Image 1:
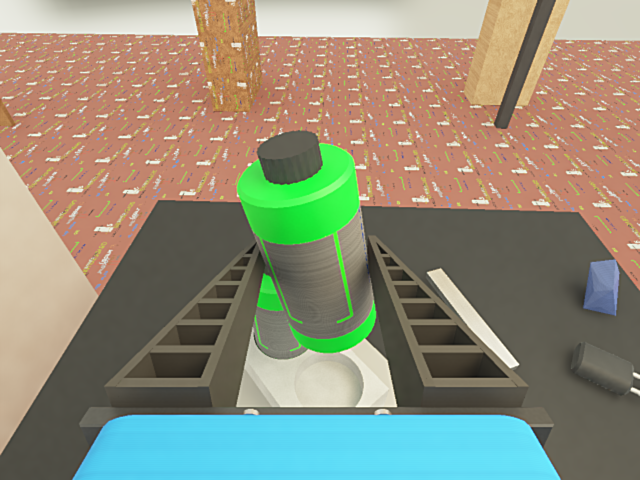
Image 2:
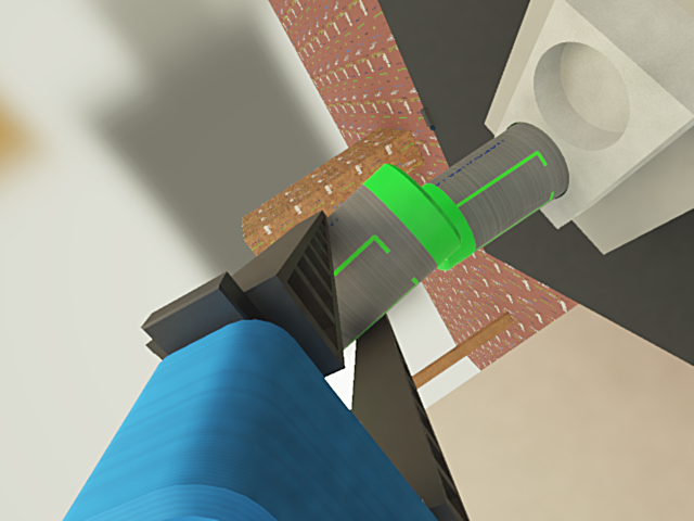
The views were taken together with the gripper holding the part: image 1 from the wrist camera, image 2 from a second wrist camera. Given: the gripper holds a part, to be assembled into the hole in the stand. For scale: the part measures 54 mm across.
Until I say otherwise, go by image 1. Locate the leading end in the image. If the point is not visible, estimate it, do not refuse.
(332, 317)
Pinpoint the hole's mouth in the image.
(328, 382)
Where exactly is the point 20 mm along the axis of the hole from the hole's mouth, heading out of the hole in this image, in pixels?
(329, 370)
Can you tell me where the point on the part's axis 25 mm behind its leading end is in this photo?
(325, 291)
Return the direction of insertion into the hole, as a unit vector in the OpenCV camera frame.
[0.00, 0.73, 0.69]
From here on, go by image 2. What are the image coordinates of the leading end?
(424, 203)
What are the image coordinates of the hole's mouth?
(576, 99)
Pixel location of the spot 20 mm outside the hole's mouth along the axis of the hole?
(543, 122)
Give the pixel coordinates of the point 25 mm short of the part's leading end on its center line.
(385, 238)
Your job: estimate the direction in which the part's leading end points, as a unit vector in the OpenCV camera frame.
[0.73, -0.67, -0.11]
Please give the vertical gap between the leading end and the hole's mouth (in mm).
92.4
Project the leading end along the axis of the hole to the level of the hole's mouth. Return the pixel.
(580, 99)
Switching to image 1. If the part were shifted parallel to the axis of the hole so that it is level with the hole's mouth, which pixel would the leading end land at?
(329, 385)
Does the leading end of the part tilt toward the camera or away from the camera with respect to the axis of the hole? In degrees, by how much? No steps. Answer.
3° toward
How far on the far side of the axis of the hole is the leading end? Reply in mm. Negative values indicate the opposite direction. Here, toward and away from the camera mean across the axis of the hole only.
-2.5
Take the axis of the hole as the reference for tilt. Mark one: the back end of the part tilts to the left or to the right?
left
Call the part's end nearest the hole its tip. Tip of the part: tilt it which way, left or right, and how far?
11° to the left
